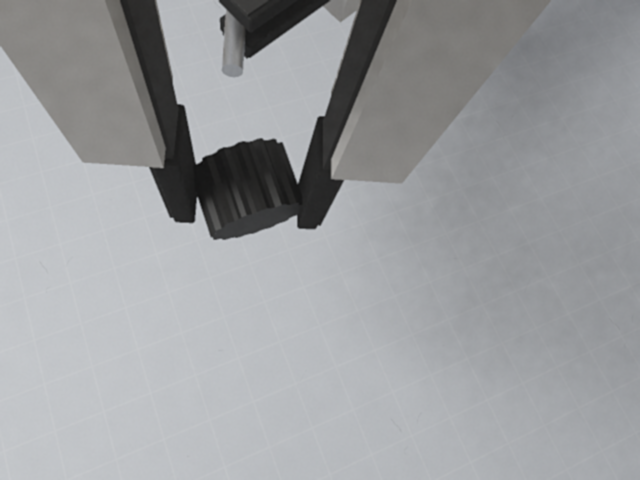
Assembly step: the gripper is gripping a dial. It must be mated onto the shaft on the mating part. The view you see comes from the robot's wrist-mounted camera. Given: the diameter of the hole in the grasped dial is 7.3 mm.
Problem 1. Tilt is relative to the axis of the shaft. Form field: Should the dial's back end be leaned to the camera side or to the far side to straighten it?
The back end should be leaned 4.4° to the camera side.
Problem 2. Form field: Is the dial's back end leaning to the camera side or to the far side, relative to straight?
The back end leans 4.4° to the far side.
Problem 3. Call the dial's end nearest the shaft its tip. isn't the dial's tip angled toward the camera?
yes
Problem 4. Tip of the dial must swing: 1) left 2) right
2
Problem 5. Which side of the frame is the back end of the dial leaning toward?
Right
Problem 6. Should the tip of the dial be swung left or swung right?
It should be swung right.
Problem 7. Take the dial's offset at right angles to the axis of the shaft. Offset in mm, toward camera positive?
2.2 mm
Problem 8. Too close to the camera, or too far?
Too close.
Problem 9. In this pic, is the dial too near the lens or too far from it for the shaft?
Too near
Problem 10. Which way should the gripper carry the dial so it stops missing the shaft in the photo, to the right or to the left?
It should carry it to the left.
